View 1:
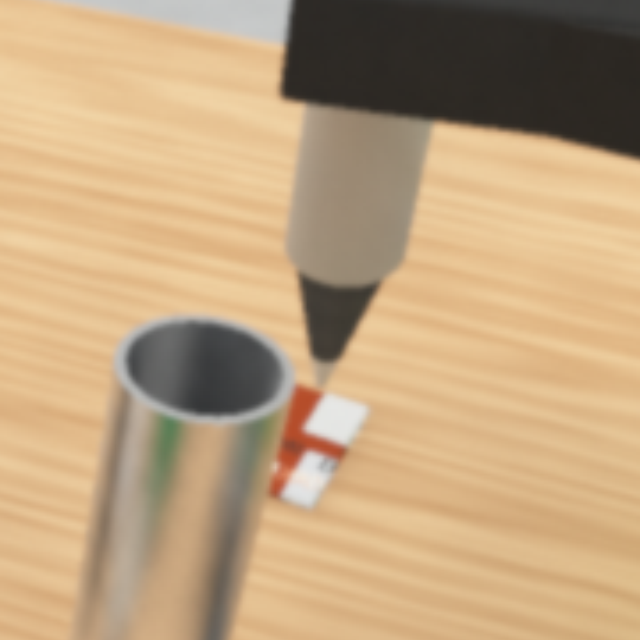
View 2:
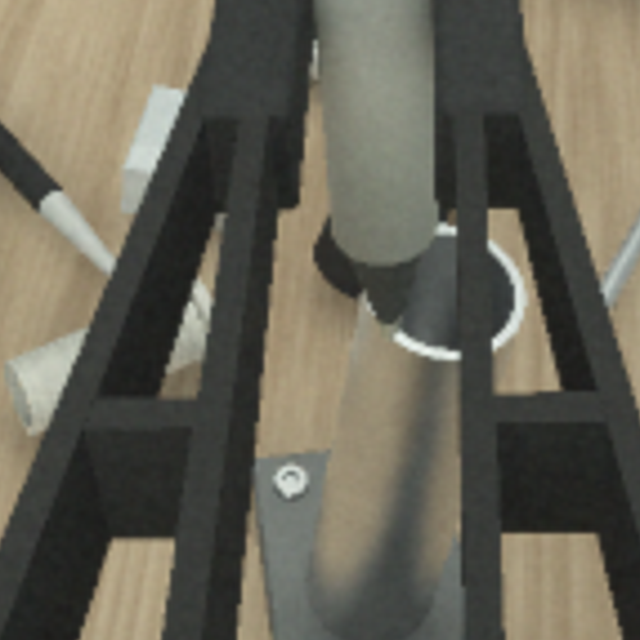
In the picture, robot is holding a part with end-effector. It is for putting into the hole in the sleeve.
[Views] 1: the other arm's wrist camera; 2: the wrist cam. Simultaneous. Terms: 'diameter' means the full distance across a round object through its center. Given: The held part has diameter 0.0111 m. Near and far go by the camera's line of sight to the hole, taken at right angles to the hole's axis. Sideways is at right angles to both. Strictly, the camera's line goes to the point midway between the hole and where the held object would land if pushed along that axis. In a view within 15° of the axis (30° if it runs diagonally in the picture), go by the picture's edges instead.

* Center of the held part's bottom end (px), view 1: (320, 383)
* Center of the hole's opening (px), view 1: (204, 367)
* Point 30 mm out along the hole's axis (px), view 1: (253, 127)
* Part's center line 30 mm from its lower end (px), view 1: (361, 155)
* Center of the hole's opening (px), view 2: (445, 289)
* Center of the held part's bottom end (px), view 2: (390, 339)
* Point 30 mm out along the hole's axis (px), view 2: (488, 121)
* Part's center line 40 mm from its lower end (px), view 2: (377, 73)
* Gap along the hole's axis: 6.8 mm
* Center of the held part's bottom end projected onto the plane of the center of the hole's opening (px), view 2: (382, 374)
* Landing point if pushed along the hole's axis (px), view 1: (307, 434)
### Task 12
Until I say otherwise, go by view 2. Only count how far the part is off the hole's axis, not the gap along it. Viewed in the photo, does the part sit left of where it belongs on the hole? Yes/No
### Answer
Yes
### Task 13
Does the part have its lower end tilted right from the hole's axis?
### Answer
Yes
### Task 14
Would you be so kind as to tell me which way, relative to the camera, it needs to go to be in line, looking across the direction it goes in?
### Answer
Away from the camera
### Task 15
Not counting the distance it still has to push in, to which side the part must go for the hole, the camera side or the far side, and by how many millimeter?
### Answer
To the far side, 13.6 mm.
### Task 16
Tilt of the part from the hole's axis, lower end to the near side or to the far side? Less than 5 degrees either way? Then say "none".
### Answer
none
